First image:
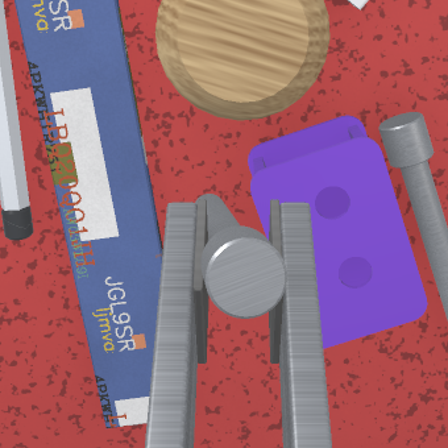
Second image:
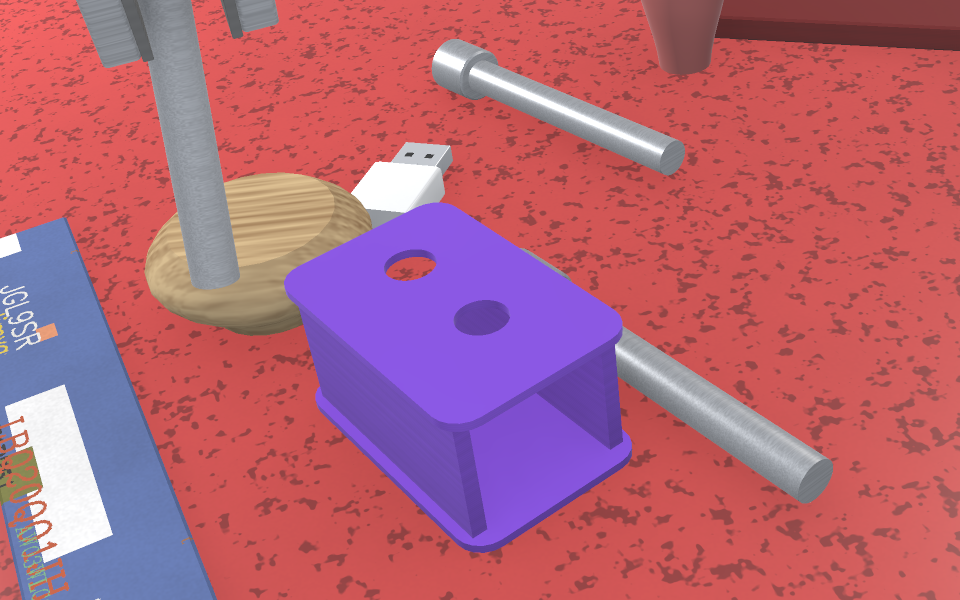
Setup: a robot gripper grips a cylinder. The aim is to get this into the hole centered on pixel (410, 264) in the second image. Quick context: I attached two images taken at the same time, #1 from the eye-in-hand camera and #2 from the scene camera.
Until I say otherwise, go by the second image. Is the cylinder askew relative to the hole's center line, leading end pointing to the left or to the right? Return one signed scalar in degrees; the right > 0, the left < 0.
-5

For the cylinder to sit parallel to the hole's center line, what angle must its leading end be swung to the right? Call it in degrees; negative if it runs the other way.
+5

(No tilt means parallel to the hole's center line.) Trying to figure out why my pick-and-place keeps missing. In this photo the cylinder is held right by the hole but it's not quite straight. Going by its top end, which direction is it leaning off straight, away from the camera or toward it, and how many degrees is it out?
Away from the camera, 11°

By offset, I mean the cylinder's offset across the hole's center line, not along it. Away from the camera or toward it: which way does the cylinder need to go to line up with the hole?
away
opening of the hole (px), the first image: (332, 202)
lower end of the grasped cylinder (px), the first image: (209, 209)
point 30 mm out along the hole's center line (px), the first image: (348, 243)
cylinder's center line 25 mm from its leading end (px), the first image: (217, 224)
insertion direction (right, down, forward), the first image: [-0.01, -0.27, 0.96]
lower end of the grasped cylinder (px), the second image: (215, 279)
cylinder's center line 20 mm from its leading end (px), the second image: (195, 169)
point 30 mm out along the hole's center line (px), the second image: (381, 118)
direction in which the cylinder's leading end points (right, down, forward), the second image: [0.08, 0.90, 0.42]
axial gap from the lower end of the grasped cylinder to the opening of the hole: 7.6 mm
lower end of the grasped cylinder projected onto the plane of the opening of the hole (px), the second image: (226, 314)
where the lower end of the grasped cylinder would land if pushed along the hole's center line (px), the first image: (209, 200)

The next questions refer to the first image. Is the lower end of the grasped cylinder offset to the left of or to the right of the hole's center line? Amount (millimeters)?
32.9 mm left

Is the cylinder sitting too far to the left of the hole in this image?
Yes

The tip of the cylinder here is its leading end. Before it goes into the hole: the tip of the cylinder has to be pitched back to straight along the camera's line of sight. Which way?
Toward the lens

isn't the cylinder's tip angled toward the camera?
no
